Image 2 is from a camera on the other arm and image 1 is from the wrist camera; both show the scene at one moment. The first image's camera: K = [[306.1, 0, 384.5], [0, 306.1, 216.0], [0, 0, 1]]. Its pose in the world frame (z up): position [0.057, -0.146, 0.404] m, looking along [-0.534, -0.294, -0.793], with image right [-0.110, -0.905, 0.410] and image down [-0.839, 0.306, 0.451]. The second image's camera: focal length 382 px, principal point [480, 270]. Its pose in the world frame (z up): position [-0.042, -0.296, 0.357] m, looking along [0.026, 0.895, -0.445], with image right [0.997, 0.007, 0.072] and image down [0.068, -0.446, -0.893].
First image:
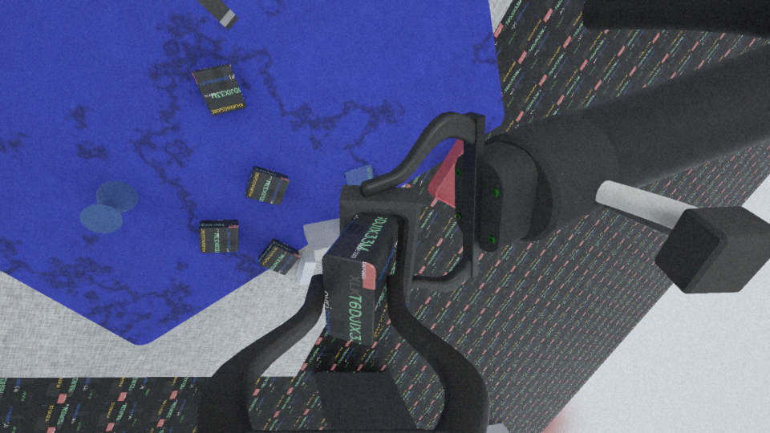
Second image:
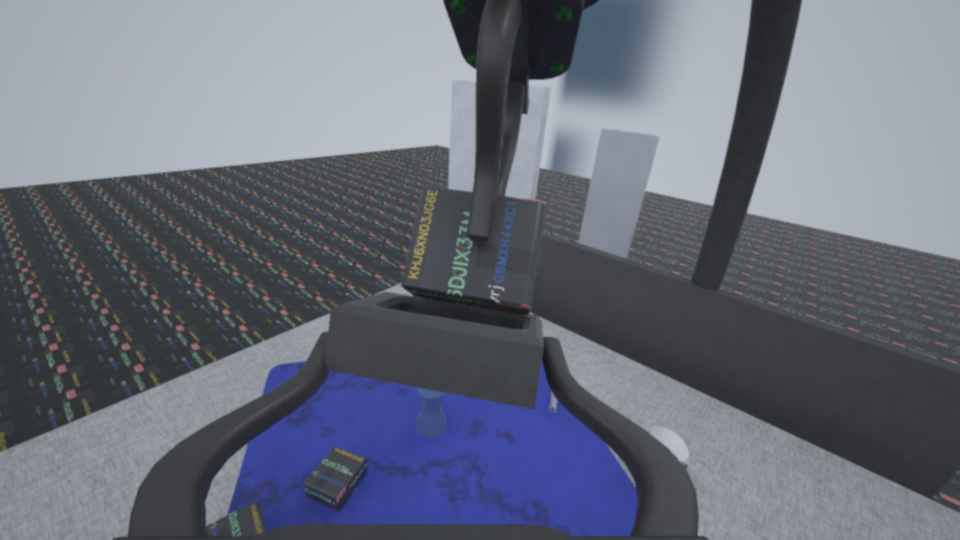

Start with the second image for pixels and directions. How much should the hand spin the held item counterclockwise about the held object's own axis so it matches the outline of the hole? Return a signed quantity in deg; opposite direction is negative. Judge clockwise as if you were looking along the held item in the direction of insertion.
-1

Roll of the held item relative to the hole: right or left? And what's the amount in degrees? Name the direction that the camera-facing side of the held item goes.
right, 1 degree

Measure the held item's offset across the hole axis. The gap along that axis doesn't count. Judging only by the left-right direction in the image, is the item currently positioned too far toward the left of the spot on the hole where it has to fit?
No

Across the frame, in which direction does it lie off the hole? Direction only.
right

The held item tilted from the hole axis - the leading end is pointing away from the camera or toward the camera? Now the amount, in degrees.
toward, 17 degrees

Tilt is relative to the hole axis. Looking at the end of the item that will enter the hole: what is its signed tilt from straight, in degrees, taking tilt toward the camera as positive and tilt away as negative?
17°

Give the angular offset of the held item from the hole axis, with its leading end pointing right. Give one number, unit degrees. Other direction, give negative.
-3

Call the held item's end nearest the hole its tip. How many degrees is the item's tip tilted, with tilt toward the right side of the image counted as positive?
-3°
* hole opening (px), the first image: [378, 255]
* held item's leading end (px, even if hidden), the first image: [375, 254]
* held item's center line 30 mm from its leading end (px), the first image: [354, 293]
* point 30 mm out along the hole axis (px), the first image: [378, 296]
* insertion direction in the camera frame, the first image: [-0.03, -0.48, 0.88]
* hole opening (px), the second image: [456, 310]
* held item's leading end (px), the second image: [467, 301]
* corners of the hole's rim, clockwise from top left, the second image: [377, 305], [403, 296], [525, 315], [523, 329]
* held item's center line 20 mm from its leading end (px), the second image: [477, 247]
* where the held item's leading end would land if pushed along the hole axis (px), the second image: [465, 311]
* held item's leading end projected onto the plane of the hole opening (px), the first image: [375, 250]

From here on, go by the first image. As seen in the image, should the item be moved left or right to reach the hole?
Right

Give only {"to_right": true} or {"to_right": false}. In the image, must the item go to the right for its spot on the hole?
{"to_right": true}

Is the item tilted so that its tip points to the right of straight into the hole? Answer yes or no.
yes

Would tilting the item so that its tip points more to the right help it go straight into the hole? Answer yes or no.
no
